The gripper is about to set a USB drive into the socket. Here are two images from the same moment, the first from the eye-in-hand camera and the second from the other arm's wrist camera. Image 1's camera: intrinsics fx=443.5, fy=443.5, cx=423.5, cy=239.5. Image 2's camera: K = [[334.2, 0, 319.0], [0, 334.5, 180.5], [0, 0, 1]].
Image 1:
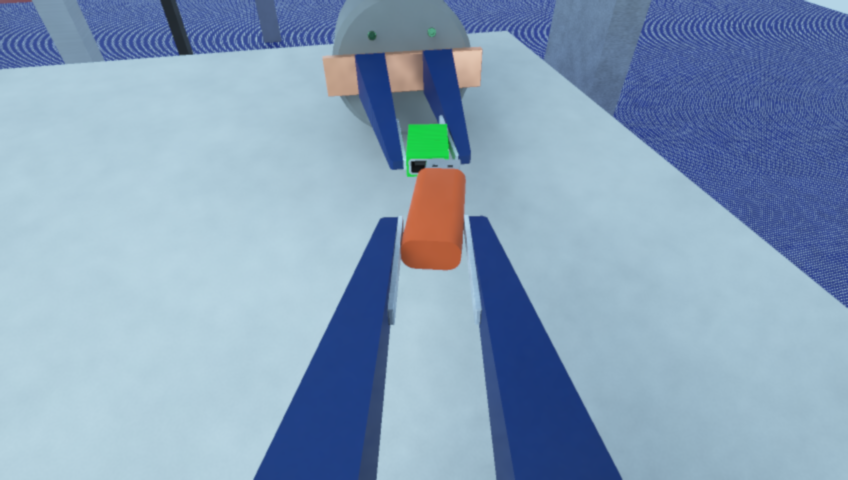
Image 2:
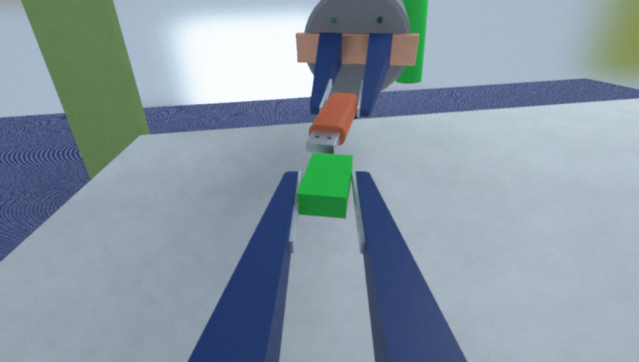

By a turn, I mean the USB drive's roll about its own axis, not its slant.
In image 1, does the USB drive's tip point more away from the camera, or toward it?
Away
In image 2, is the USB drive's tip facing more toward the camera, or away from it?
Toward
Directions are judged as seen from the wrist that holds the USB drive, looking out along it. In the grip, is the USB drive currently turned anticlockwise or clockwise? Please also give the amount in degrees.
0°
